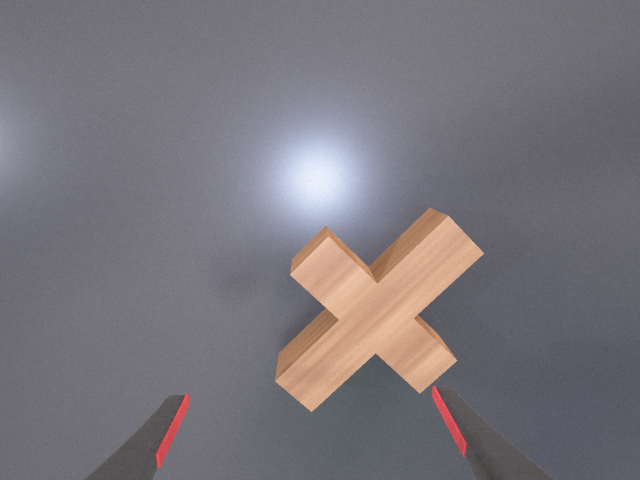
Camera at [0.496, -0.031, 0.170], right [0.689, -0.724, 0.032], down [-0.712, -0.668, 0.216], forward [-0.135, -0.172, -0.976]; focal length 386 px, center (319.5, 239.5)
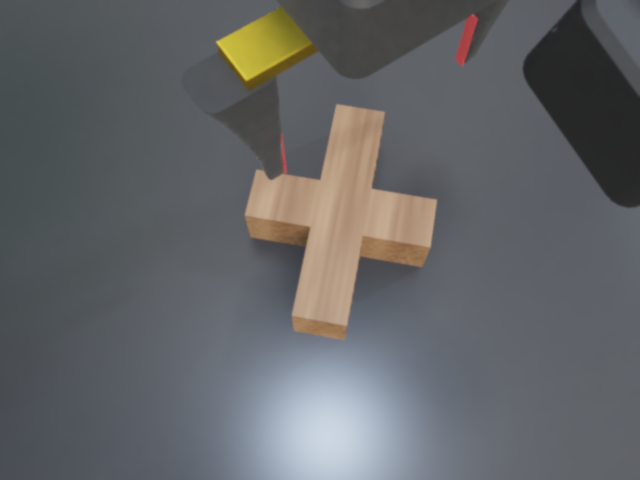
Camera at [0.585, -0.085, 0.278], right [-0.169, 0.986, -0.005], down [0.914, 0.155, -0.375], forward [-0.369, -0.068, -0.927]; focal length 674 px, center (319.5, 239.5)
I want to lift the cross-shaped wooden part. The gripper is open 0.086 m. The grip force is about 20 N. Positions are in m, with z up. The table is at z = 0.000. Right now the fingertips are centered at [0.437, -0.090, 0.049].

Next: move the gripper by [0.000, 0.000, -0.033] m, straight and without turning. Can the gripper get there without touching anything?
No.

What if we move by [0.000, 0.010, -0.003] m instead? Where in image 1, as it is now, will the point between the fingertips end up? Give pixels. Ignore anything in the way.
[291, 373]
